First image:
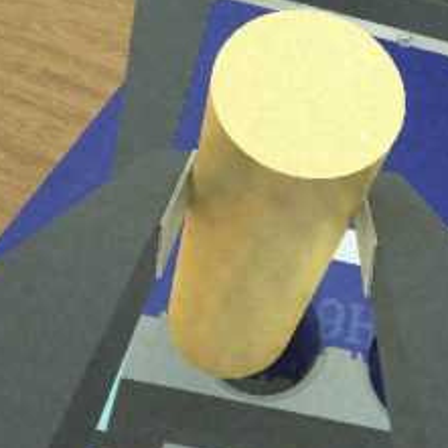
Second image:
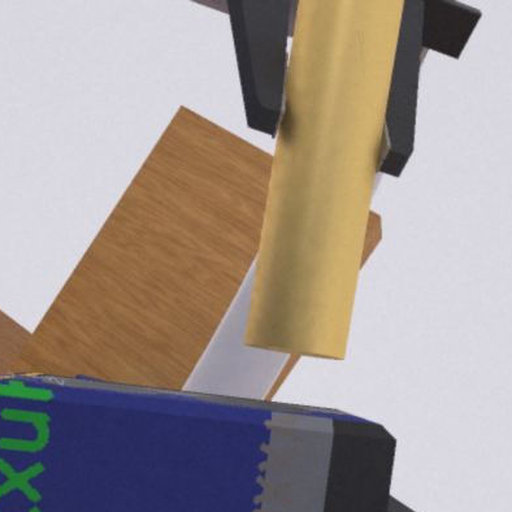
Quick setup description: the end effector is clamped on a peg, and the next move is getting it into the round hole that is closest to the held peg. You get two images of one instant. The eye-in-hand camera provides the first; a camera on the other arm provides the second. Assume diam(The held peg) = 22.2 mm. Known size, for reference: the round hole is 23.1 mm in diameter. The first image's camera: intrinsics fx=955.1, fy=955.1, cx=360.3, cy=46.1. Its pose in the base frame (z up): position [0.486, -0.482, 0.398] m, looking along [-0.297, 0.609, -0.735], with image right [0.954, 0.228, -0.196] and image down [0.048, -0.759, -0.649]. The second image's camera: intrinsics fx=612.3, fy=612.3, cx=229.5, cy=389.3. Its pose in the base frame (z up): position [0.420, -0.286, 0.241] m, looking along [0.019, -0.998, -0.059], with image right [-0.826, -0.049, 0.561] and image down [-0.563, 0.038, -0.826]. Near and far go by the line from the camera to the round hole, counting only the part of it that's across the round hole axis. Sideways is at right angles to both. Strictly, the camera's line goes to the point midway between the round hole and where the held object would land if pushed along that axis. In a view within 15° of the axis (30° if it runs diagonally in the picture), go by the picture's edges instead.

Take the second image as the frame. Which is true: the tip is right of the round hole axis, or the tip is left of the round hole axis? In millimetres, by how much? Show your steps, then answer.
Tip at (293, 352), round hole at (253, 404)
Gap along the axis ≈ 12.1 mm
Pushed straight in, it lands at (286, 407)
Its miss has a component of 33.2 px right
Scale that way ≈ 4.63 px/mm
Offset = 33.2 / 4.63 = 7.2 mm
Final answer: right, 7.2 mm
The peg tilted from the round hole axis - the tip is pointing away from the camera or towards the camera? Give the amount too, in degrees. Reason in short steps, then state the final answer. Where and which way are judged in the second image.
If it were straight, the peg would be seen about 92° from end-on
It's seen about 93° from end-on
Its rear end leans 93 - 92 = 1° away from the camera, so its tip points towards the camera
Final answer: towards, 1°
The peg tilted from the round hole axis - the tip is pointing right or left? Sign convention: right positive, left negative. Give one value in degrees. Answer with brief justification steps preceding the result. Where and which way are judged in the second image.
Tip at (293, 352)
50 mm back along its center line: (331, 123)
If it were straight, that would be at (323, 120)
The difference has a component of 8.0 px right
At about 4.67 px/mm, that's 8.0 / 4.67 = 1.7 mm
Its rear end leans asin(1.7 / 50) = 2° that way, so its tip points left
Final answer: -2
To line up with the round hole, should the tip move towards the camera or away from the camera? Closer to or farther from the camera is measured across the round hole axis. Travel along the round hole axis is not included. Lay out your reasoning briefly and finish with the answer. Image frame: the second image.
The second image: tip at (293, 352), round hole at (253, 404)
The first image: tip at (231, 314), round hole at (263, 331)
Let g be the gap along the axis, d the offset away from the second image's camera, and s the offset to the right in the second image
s ≈ 7.2 mm
In the second image it looks 12.3 mm out along the axis: 1.0 g + 0.06 d = 12.3
In the first image it looks -0.3 mm out along the axis: 0.35 g - 0.92 d - 0.17 s = -0.3
Solving: g = 12.1 mm, d = 3.6 mm
Final answer: towards
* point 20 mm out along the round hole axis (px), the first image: (284, 294)
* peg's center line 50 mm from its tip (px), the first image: (274, 191)
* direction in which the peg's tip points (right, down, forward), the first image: [-0.22, 0.56, 0.80]
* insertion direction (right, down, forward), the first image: [-0.26, 0.56, 0.79]
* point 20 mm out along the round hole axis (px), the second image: (265, 310)
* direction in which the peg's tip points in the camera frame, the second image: [-0.16, 0.99, 0.03]
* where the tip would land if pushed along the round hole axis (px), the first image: (221, 336)
